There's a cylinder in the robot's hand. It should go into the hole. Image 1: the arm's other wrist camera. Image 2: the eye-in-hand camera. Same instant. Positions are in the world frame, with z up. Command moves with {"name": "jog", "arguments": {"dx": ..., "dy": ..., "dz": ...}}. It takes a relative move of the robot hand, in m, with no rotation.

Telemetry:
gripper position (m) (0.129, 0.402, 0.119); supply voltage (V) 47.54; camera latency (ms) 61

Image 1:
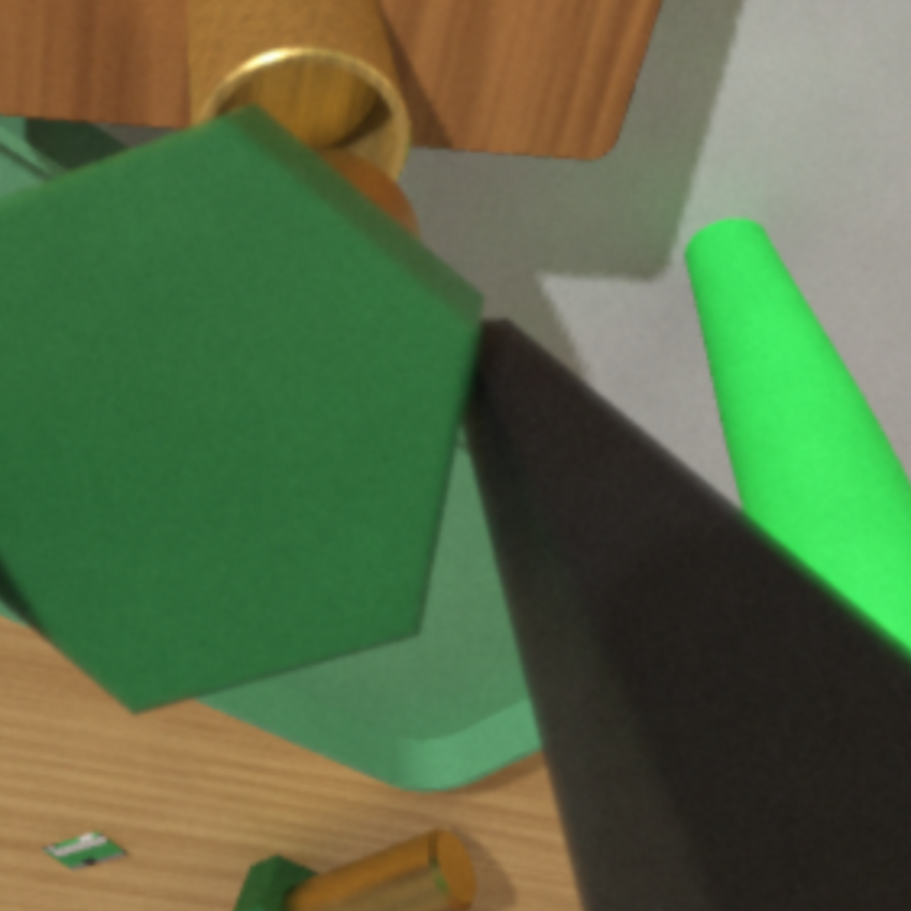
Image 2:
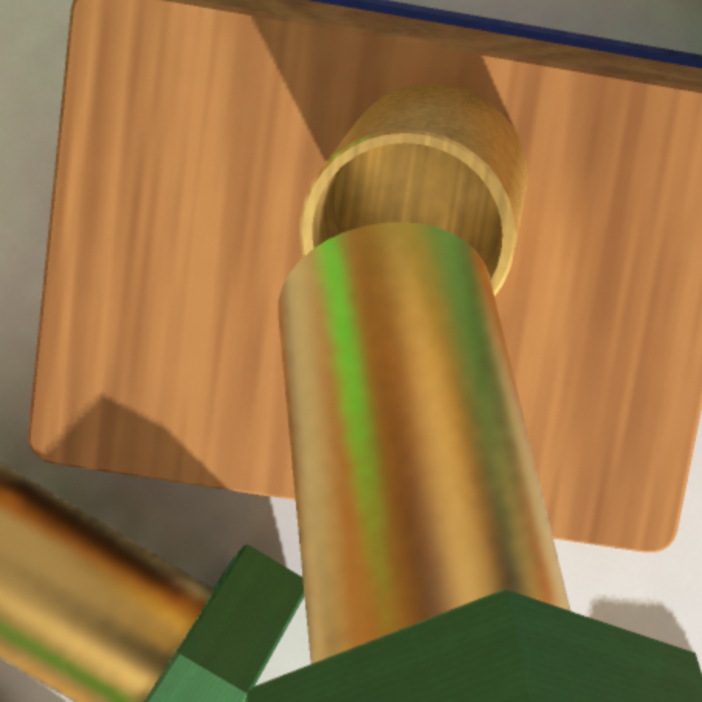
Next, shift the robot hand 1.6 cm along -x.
{"name": "jog", "arguments": {"dx": -0.016, "dy": 0.000, "dz": 0.000}}
